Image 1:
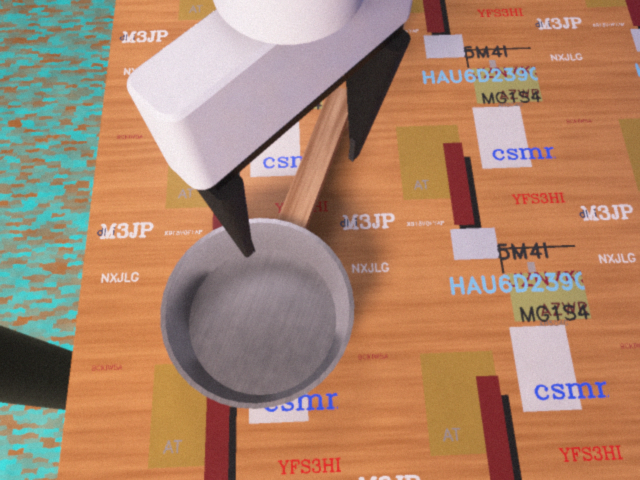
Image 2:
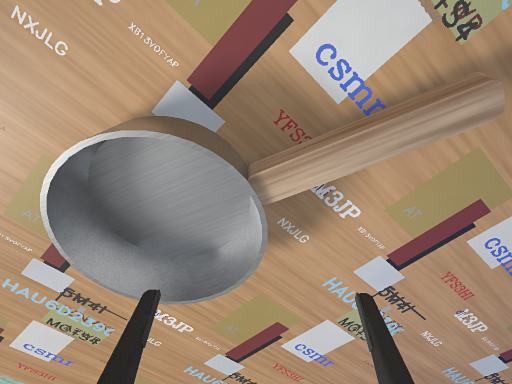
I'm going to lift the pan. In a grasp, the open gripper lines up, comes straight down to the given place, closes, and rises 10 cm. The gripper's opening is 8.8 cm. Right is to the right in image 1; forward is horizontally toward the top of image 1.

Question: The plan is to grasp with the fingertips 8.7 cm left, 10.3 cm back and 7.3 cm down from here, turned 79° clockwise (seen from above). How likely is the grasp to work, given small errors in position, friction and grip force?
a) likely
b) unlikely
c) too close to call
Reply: b
